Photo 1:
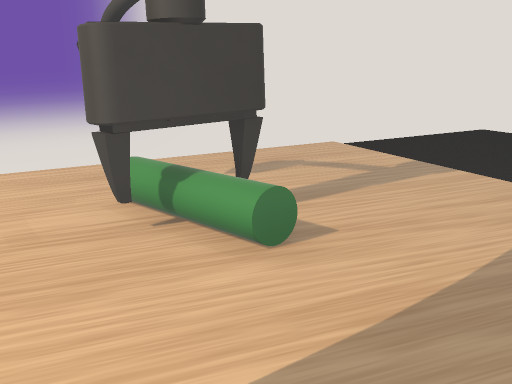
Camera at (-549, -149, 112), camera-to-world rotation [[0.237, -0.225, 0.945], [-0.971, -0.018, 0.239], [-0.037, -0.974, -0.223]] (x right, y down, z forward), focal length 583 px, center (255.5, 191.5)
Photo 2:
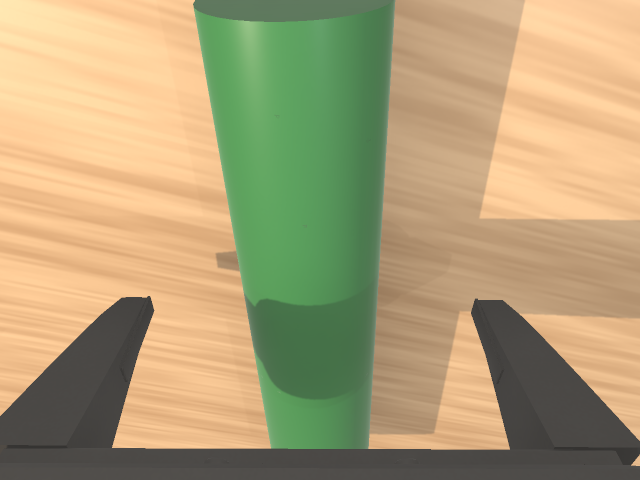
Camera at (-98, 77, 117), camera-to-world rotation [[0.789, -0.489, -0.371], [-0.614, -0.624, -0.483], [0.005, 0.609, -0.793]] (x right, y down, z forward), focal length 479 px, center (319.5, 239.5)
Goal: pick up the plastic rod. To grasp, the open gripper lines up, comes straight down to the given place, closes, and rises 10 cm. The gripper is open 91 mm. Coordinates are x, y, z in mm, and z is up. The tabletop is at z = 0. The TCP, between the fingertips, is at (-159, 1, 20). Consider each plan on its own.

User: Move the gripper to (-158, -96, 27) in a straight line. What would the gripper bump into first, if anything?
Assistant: The plastic rod

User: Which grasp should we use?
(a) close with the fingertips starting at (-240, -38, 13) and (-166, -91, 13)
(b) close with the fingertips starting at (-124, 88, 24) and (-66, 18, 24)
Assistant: (a)

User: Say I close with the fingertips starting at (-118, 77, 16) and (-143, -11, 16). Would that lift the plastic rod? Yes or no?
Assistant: No

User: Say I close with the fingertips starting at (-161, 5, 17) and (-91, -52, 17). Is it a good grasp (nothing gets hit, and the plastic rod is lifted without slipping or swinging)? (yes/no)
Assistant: no

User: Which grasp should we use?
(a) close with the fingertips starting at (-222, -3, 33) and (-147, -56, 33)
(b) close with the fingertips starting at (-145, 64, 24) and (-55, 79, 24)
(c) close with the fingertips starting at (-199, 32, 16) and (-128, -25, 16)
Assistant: (c)

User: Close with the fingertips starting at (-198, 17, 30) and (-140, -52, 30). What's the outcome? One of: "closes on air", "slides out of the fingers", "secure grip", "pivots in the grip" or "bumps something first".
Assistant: slides out of the fingers
